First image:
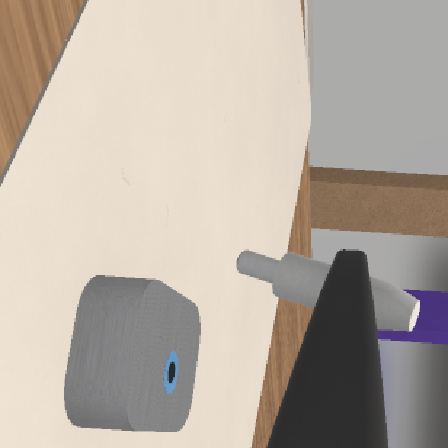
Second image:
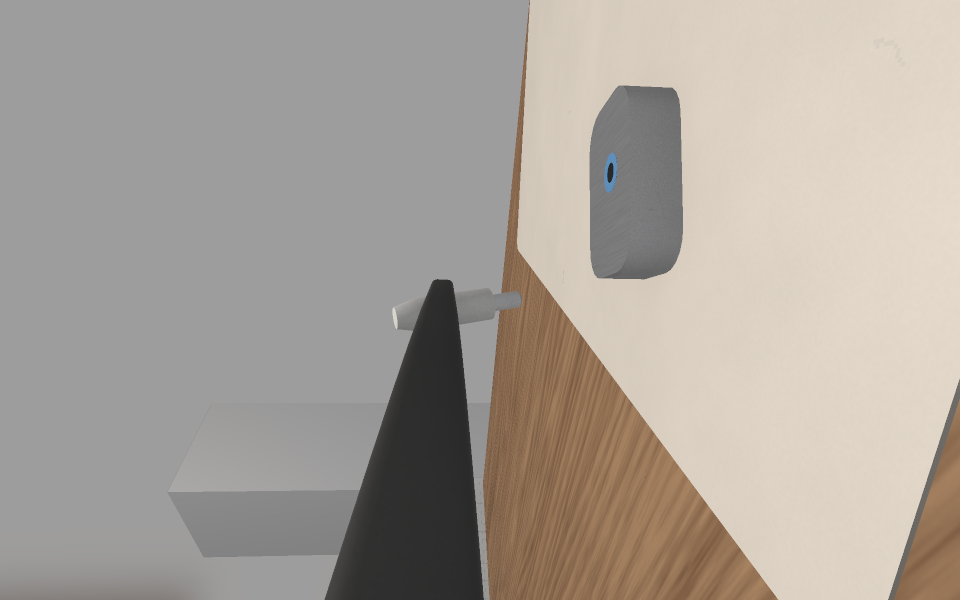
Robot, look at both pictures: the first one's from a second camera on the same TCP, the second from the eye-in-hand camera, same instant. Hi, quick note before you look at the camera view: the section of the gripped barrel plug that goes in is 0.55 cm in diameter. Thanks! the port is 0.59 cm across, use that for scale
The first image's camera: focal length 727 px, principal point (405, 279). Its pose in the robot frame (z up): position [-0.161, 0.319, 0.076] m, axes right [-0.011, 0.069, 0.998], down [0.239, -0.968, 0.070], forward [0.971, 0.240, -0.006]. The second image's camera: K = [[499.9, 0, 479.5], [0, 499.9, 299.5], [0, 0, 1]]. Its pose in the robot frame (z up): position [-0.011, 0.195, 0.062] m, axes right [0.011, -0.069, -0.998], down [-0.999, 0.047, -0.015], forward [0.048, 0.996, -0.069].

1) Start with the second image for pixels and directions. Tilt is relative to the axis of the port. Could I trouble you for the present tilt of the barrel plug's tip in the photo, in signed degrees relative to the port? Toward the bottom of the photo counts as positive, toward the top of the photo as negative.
-7°

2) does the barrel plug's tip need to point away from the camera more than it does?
no

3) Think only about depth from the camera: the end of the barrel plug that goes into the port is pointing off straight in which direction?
Away from the camera

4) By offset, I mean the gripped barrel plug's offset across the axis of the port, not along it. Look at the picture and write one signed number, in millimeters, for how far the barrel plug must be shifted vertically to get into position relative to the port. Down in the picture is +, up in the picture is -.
-39.9 mm

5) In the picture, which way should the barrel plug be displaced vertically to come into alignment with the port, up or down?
Up

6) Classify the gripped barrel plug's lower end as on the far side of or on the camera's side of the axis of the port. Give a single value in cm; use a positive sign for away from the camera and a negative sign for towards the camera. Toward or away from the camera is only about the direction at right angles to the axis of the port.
1.62

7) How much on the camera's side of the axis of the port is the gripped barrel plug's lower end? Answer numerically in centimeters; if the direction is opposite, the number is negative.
-1.62
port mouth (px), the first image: (171, 372)
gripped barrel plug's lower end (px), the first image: (240, 260)
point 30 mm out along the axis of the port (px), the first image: (283, 380)
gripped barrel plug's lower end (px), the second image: (519, 298)
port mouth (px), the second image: (610, 172)
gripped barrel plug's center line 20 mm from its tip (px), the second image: (463, 307)
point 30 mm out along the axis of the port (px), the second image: (509, 169)
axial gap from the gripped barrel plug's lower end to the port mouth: 2.34 cm
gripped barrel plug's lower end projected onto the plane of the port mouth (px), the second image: (588, 299)
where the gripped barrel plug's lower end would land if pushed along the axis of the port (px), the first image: (137, 253)

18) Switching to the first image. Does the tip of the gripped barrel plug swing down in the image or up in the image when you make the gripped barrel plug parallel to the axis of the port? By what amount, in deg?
14° down

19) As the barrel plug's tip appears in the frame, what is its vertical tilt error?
Tip tilted up

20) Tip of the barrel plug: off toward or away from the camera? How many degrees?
Away, 12°

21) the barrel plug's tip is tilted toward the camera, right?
no
